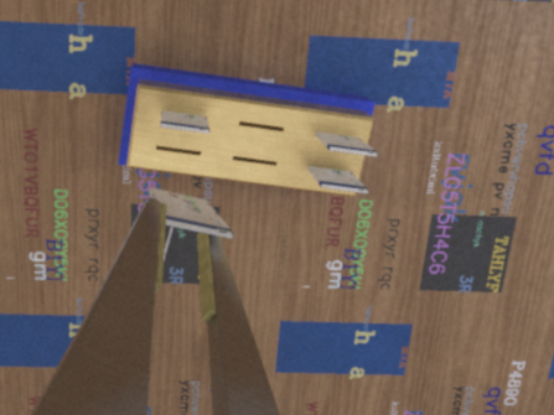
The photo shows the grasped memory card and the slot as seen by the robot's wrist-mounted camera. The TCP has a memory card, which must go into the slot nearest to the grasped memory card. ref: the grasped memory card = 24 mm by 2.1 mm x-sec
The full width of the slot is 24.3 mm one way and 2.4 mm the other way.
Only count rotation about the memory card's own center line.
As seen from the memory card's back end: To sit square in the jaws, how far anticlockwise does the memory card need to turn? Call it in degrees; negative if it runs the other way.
-16
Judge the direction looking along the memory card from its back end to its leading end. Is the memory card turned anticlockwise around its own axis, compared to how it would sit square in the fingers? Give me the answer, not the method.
yes
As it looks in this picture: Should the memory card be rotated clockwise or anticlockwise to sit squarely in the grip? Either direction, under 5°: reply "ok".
clockwise
